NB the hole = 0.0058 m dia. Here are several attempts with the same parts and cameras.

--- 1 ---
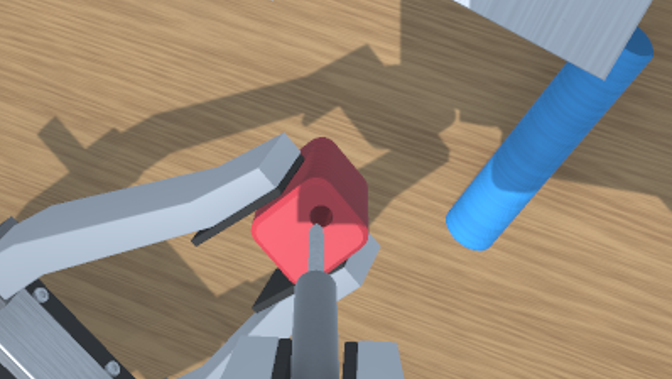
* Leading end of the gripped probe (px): (316, 224)
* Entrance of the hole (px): (321, 216)
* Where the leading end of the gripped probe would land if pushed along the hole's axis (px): (317, 220)
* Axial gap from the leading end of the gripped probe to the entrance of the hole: 2.8 mm

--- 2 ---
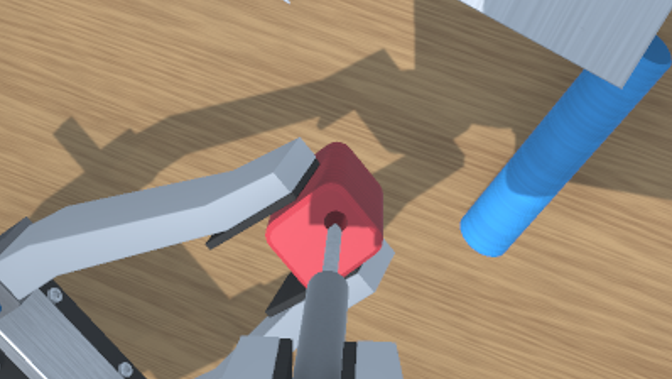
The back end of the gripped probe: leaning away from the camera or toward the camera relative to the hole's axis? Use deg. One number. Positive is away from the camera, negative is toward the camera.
0
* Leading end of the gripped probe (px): (335, 224)
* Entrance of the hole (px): (335, 222)
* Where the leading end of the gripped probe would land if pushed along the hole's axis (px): (335, 222)
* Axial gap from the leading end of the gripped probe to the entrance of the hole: 1.8 mm
